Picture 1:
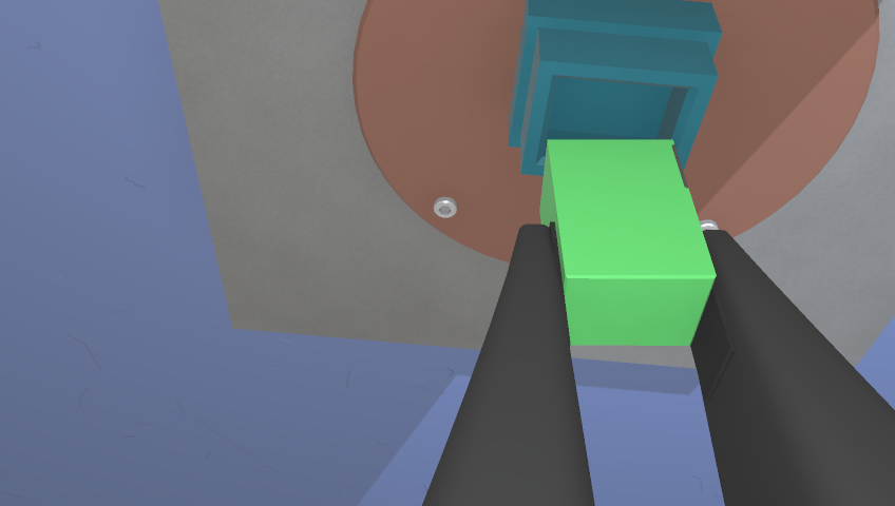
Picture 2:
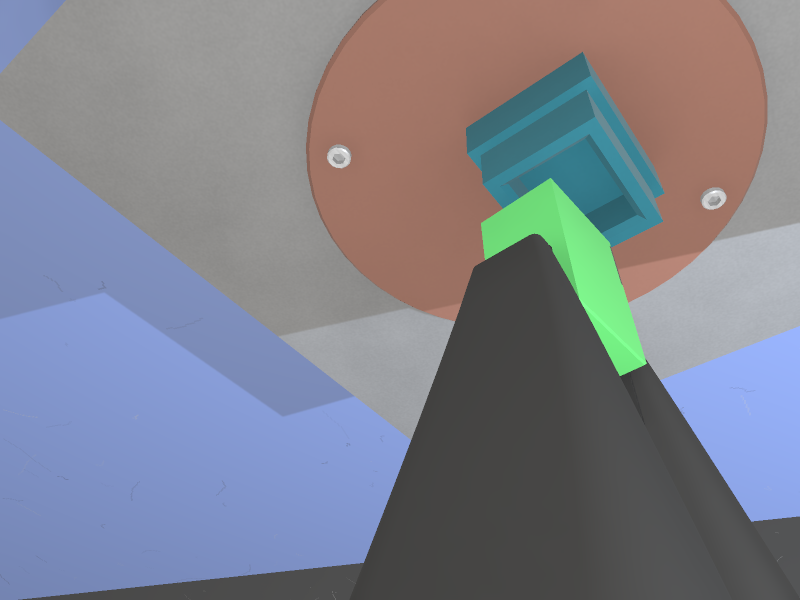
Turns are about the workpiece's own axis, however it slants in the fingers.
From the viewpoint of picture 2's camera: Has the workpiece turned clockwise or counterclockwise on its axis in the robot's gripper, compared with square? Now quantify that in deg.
Counterclockwise, 2 degrees
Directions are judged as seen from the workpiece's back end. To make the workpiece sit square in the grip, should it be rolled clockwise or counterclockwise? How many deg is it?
Clockwise, 2 degrees
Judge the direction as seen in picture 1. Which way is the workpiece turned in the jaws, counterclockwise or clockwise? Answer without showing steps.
Counterclockwise
